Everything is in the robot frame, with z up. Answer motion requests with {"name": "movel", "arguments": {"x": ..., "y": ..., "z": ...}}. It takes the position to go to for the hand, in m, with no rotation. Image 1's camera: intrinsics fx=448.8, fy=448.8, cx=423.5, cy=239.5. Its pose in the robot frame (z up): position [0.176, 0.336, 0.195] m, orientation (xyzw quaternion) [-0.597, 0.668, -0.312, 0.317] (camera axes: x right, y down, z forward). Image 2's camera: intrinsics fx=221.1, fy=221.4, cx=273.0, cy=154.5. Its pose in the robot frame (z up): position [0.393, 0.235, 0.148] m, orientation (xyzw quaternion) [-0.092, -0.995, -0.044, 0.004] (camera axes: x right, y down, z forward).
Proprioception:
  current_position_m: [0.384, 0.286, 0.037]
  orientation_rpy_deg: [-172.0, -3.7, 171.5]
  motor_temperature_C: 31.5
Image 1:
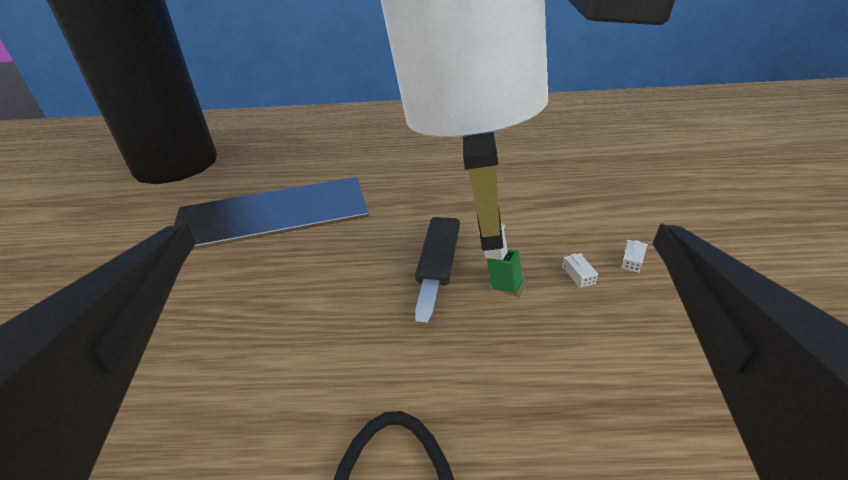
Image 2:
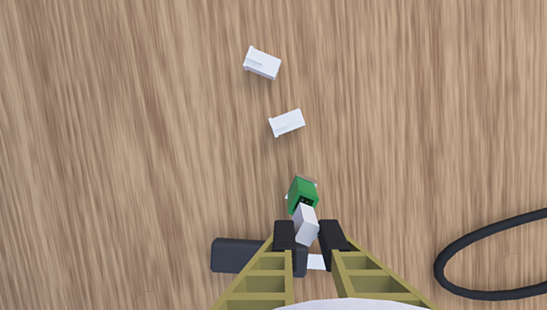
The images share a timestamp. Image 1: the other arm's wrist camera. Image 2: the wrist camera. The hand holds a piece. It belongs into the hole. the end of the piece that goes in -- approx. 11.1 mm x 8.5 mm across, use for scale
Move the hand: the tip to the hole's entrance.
{"name": "movel", "arguments": {"x": 0.383, "y": 0.282, "z": 0.037}}
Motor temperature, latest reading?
31.5 C
